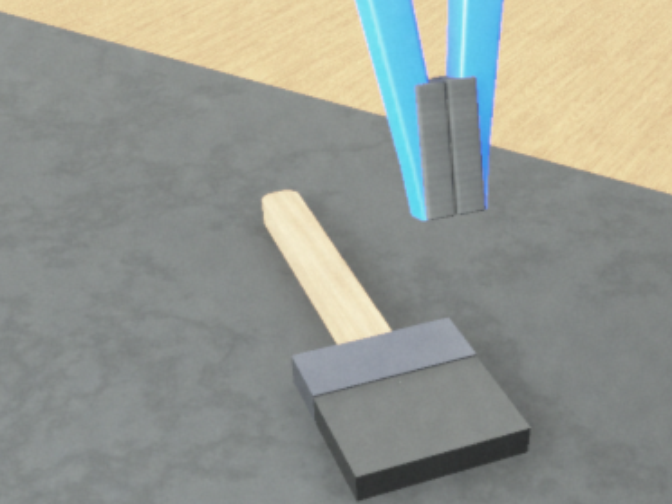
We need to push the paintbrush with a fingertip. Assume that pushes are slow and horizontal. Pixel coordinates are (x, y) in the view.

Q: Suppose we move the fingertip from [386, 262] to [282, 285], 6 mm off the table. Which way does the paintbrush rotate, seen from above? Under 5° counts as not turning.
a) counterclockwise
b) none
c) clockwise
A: a
